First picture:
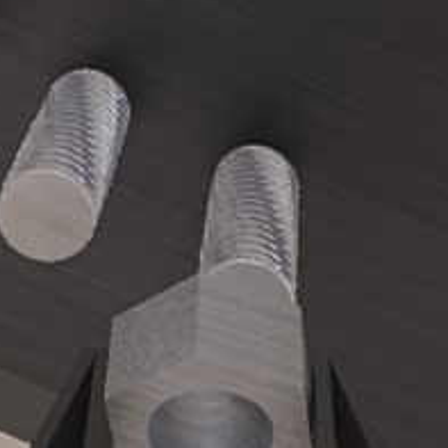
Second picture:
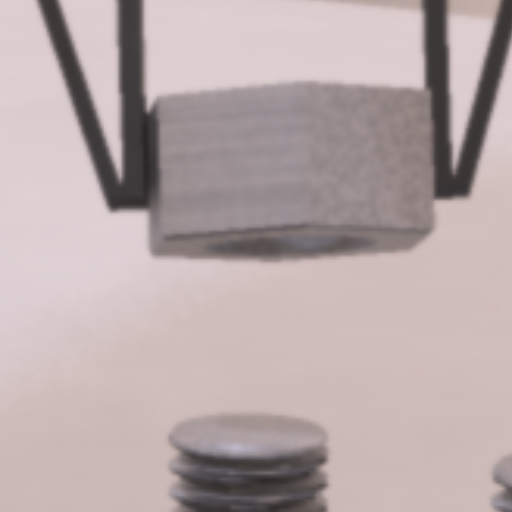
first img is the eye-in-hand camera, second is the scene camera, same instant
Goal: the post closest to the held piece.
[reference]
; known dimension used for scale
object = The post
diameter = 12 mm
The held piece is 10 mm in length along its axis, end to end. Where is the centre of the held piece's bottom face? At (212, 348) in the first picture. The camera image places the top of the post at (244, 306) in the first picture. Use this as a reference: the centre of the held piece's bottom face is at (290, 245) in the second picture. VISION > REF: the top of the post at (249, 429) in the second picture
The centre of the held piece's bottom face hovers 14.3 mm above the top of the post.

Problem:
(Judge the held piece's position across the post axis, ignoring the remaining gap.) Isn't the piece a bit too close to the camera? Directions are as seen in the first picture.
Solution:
Yes
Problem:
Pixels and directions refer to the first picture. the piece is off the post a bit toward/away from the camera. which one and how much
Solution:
toward, 3.4 mm
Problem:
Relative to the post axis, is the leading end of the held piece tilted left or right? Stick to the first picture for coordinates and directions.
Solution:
left
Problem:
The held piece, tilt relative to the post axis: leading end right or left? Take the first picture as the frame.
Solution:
left
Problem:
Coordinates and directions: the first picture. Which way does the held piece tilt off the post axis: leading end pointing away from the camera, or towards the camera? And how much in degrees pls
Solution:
towards, 16°
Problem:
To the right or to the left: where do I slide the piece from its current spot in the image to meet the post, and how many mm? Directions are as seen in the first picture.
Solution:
To the right, 3.0 mm
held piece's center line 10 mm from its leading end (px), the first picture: (210, 431)
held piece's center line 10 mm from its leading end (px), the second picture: (285, 106)
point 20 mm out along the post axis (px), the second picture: (253, 157)
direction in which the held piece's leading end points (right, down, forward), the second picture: [0.03, 1.00, -0.06]
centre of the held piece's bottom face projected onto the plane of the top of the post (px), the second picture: (286, 440)
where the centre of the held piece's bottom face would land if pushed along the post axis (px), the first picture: (221, 276)
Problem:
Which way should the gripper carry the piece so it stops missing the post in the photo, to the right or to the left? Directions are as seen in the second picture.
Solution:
It should carry it to the left.
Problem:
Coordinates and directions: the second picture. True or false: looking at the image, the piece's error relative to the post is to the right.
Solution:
True
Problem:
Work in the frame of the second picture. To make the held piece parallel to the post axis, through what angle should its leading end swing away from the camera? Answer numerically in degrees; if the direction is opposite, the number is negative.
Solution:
17
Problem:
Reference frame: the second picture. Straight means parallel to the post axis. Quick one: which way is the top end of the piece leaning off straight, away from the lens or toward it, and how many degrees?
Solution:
Away from the lens, 17°
